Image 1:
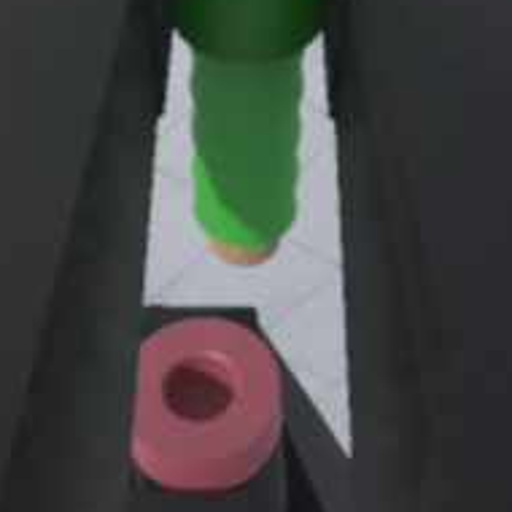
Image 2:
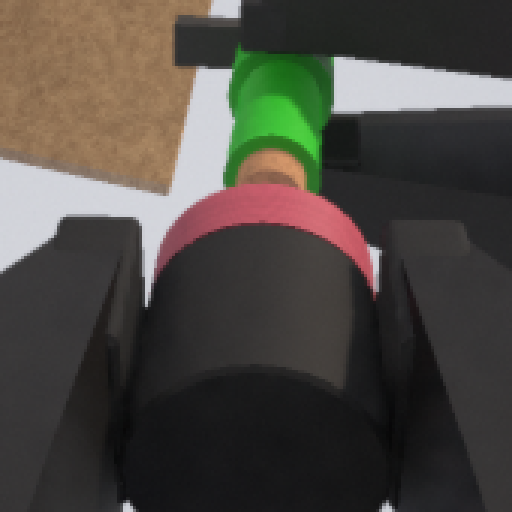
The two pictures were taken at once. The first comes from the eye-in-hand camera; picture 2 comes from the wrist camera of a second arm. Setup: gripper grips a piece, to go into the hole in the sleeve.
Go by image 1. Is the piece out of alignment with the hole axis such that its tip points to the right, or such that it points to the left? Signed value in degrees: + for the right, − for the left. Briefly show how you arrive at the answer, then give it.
Tip at (244, 238)
20 mm back along its center line: (246, 93)
If it were straight, that would be at (233, 89)
The difference has a component of 12.6 px to the right
At about 10.84 px/mm, that's 12.6 / 10.84 = 1.2 mm
Its rear end leans asin(1.2 / 20) = 3° that way, so its tip points to the left
Answer: -3
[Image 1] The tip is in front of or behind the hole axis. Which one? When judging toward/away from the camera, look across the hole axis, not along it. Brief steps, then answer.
Image 1: tip at (244, 238), hole at (199, 385)
Image 2: tip at (269, 200), hole at (263, 279)
Let g be the gap along the axis, d the offset away from image 1's camera, and s the offset to the right in image 1
s ≈ 6.3 mm
In image 1 it looks 13.0 mm out along the axis: 0.57 g + 0.82 d - 0.03 s = 13.0
In image 2 it looks 0.2 mm across the axis (right is positive): -0.99 d - 0.11 s = 0.2
Solving: g = 24.4 mm, d = -0.9 mm
Answer: in front
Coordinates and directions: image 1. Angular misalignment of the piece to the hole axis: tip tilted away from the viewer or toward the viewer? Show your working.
Tip at (244, 238)
20 mm back along its center line: (246, 93)
If it were straight, that would be at (233, 89)
The difference has a component of 5.6 px toward the viewer
At about 7.2 px/mm, that's 5.6 / 7.2 = 0.8 mm
Its rear end leans asin(0.8 / 20) = 2° that way, so its tip points away from the viewer
Answer: away
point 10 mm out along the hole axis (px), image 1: (193, 329)
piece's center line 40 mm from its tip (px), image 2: (284, 69)
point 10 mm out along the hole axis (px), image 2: (266, 218)
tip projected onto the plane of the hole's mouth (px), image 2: (263, 340)
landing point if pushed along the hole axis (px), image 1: (255, 386)
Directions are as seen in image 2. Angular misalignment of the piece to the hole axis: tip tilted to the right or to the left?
left
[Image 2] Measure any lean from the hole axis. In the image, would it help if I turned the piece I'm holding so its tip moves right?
Yes
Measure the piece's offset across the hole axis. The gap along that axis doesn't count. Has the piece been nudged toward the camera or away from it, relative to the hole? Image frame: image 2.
Away from it
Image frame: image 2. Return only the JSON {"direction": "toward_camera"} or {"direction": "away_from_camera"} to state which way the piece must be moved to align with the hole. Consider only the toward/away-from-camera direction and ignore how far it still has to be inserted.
{"direction": "toward_camera"}
